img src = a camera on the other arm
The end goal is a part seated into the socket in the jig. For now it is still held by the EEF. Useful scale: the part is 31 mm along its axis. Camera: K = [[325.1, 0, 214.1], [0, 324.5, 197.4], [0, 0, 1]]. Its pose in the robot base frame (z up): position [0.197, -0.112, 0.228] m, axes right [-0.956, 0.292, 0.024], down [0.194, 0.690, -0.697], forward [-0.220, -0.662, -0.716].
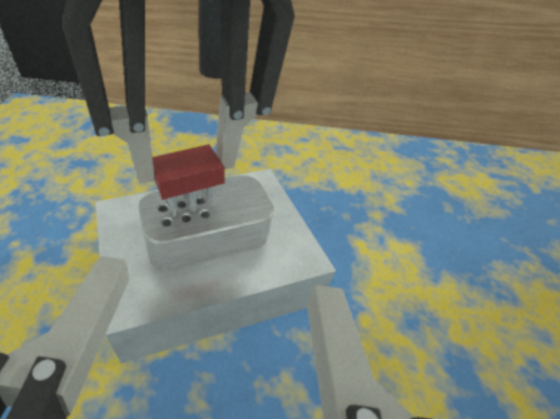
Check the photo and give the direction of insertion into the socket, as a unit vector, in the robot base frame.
[0.00, 0.00, -1.00]
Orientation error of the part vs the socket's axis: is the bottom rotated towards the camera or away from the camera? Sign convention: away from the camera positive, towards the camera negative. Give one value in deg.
-4.3
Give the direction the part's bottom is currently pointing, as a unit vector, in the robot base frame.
[-0.03, 0.08, -1.00]
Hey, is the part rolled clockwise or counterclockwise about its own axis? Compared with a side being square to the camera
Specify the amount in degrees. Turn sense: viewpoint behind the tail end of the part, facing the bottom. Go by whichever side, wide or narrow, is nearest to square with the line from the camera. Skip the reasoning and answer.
Counterclockwise, 13.2 degrees
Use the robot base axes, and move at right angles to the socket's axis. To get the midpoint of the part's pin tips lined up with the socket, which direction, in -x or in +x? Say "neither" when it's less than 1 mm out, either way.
+x
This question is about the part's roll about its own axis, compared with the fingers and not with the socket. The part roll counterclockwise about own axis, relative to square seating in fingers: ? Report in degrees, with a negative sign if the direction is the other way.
3.4
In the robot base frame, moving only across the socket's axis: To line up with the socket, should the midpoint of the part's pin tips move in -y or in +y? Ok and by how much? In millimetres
+y, 2.7 mm
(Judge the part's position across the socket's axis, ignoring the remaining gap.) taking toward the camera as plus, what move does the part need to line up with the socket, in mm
+3.6 mm
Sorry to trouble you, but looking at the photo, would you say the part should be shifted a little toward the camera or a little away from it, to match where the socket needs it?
toward
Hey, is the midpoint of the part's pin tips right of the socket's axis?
Yes
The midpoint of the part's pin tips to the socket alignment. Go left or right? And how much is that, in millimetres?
Left, 4.2 mm
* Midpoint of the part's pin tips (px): (190, 202)
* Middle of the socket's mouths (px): (184, 210)
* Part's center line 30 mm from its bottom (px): (185, 163)
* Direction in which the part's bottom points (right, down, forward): [0.03, 0.75, 0.67]
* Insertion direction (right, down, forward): [-0.02, 0.70, 0.72]
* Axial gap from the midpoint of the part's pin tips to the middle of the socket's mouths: 3.4 mm
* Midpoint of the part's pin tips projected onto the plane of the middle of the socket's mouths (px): (190, 206)
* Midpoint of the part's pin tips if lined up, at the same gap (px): (183, 207)
